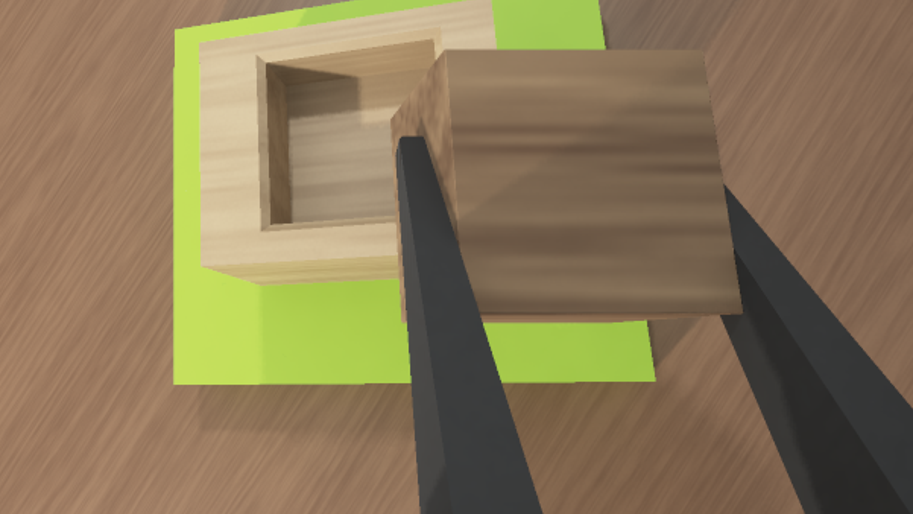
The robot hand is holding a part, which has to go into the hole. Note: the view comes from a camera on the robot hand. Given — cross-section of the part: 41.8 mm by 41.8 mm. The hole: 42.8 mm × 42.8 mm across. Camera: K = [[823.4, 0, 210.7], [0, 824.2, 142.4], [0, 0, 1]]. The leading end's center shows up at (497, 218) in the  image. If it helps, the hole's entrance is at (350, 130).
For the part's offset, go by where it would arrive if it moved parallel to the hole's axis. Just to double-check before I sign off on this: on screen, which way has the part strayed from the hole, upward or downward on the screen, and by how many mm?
Downward, 26 mm
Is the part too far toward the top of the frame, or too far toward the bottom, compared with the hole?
Too far toward the bottom
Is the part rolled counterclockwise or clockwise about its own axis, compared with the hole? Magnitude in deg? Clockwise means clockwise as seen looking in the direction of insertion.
Clockwise, 1 degree
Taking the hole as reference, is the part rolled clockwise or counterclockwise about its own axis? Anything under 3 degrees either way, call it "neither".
neither
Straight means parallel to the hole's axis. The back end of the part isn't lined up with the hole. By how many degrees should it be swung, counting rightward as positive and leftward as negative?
-21°
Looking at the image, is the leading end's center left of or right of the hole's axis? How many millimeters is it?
Right, 32 mm
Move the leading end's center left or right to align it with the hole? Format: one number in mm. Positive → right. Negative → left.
-32
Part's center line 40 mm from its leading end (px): (583, 178)
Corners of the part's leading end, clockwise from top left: (390, 119), (588, 119), (611, 322), (401, 322)
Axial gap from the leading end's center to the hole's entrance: 16 mm
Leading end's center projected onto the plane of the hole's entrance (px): (500, 230)
